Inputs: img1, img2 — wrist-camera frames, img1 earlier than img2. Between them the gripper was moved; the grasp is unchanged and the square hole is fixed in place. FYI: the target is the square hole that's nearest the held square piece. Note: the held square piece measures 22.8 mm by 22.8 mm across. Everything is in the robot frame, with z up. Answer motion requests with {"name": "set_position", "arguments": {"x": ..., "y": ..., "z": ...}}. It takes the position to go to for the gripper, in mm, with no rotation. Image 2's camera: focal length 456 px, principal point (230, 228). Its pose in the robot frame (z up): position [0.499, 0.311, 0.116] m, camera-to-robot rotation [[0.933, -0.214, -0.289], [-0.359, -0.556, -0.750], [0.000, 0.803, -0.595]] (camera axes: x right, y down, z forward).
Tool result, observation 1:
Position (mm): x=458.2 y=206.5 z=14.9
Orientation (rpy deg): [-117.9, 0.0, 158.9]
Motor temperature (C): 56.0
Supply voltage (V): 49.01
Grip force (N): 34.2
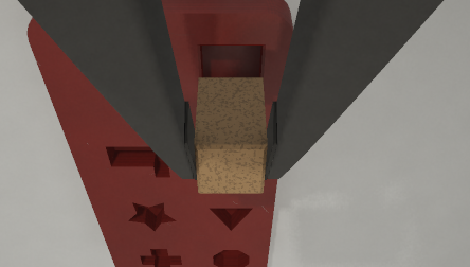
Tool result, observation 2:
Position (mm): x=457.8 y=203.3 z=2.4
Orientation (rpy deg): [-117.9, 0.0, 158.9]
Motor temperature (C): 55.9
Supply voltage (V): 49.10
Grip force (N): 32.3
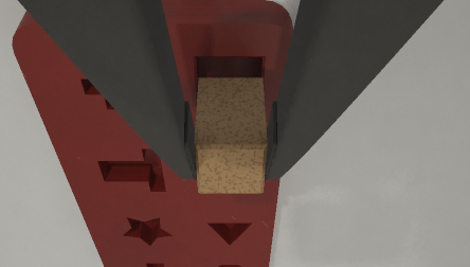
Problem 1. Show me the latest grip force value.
32.3 N
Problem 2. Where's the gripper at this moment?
x=457.8 y=203.3 z=2.4
